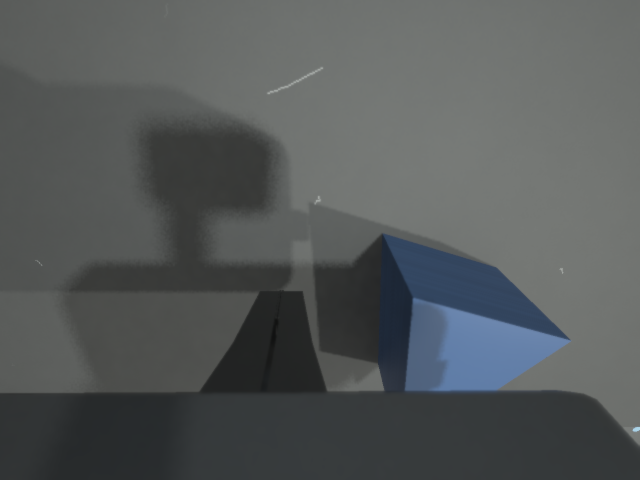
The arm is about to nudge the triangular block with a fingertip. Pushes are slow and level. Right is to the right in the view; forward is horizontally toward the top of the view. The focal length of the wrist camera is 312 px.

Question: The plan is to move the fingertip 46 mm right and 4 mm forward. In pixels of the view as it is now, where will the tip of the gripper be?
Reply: (420, 292)

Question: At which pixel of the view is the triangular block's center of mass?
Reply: (434, 326)

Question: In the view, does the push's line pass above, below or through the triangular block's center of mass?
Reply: Above it

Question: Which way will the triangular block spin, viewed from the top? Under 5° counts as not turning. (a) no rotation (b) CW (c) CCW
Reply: b

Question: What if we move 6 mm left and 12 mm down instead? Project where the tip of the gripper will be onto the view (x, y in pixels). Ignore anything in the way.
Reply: (269, 283)
